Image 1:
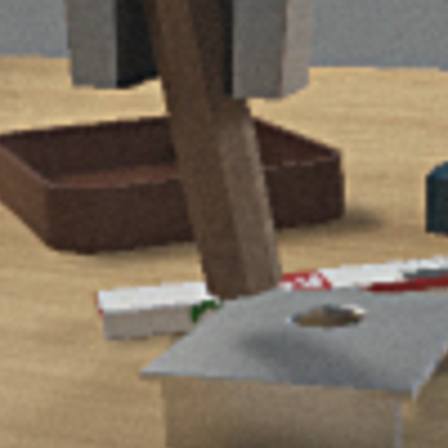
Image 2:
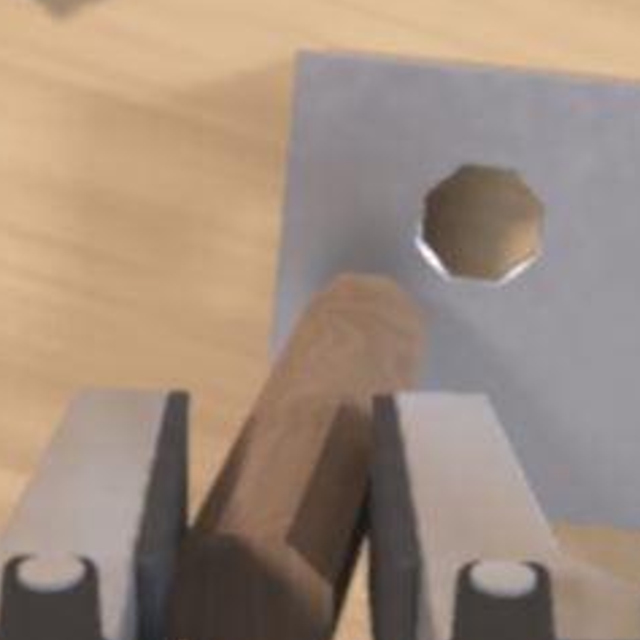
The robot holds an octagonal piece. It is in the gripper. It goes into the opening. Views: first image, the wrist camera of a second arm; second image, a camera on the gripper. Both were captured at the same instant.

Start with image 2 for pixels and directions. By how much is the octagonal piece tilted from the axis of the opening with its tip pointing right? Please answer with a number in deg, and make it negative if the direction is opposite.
8
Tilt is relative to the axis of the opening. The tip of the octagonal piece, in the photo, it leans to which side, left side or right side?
right
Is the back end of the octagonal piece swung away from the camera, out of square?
Yes
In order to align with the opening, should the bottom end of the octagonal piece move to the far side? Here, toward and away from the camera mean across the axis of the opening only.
no
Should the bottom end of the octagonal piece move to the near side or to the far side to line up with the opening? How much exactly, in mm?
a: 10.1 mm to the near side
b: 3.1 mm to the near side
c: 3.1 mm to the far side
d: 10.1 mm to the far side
a
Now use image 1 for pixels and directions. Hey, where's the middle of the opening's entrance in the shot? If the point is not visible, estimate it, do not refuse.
(328, 316)
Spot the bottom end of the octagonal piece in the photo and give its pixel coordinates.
(246, 287)
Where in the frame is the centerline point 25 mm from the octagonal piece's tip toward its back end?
(220, 164)
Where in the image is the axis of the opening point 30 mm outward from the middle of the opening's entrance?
(322, 171)
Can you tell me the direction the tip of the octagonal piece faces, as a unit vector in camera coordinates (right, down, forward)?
[0.18, 0.90, 0.39]
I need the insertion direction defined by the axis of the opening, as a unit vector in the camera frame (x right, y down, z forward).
[0.04, 0.92, 0.38]
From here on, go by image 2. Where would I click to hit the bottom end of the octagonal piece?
(365, 330)
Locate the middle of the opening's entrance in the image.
(481, 224)
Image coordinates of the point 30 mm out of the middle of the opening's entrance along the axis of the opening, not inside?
(493, 304)
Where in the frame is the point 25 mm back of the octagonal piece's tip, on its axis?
(328, 419)
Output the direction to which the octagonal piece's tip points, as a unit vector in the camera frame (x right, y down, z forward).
[0.18, -0.35, 0.92]
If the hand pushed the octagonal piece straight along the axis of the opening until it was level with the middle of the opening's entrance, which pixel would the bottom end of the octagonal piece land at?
(366, 305)
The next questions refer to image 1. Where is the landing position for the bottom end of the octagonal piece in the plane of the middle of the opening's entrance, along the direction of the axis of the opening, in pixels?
(248, 330)
